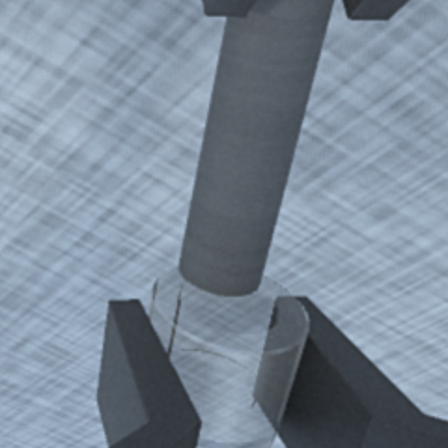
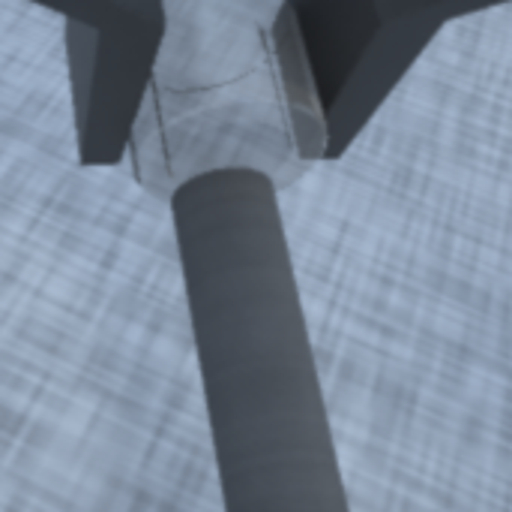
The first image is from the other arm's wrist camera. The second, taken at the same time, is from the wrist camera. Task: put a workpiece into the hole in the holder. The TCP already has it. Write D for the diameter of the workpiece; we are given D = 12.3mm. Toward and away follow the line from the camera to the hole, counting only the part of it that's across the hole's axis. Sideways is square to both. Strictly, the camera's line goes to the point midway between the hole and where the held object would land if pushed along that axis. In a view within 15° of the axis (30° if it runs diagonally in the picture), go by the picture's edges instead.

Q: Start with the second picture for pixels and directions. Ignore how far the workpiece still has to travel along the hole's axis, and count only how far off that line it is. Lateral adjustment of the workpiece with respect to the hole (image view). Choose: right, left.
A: Right
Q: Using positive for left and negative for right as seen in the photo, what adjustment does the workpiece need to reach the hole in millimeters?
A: -1.7 mm
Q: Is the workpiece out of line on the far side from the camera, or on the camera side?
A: On the far side from the camera, 4.5 mm.
